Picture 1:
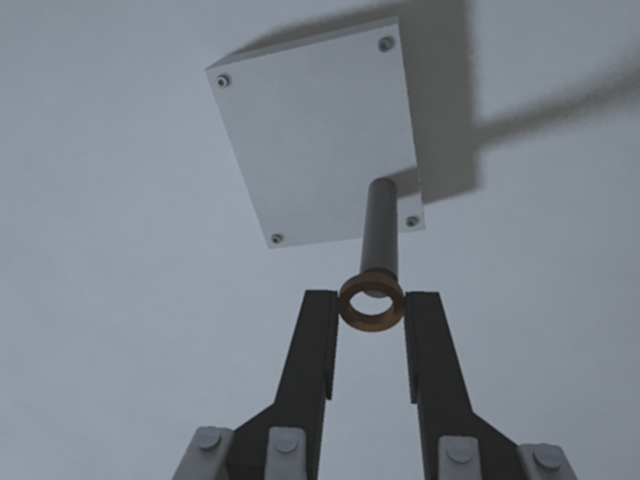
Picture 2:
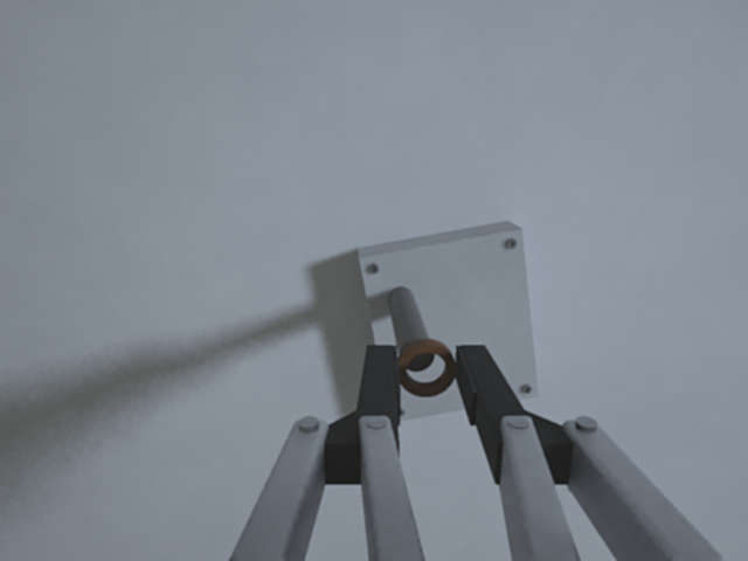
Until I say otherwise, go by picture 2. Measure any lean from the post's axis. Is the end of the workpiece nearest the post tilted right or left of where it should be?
right
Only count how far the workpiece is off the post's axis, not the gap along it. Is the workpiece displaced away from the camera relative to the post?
Yes
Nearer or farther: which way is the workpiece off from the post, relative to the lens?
Farther
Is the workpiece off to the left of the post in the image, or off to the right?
It's off to the right.
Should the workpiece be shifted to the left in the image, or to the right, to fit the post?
It should be shifted to the left.
